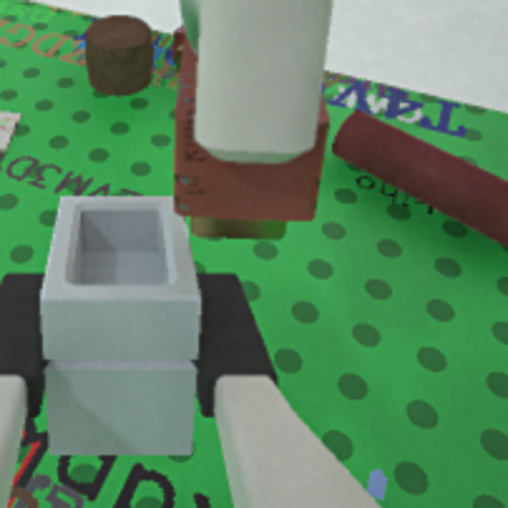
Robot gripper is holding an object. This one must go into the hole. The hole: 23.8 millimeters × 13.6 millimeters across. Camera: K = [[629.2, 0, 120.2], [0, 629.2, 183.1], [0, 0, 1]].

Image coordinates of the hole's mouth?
(120, 238)

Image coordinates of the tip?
(235, 194)

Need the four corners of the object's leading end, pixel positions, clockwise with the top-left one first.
(196, 157), (271, 159), (282, 240), (191, 236)

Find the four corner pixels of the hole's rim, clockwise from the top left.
(80, 204), (160, 204), (170, 281), (70, 281)

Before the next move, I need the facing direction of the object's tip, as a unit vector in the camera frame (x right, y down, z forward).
[0.04, 0.85, 0.53]

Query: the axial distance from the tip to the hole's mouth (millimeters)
7 mm

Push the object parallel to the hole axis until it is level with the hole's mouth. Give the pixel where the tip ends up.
(231, 238)

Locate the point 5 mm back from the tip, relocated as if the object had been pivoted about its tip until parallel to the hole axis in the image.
(237, 163)

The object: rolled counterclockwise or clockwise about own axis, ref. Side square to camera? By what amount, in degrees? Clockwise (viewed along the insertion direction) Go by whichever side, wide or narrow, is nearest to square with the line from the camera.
Counterclockwise, 4 deg

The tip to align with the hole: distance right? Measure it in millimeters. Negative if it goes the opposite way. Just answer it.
-17

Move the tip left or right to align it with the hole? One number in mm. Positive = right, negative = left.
-17

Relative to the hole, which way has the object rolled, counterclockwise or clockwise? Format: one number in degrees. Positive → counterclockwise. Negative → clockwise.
-7

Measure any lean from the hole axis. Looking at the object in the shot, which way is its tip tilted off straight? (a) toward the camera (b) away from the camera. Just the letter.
b

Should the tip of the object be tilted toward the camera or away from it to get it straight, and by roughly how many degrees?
Toward the camera, 8°
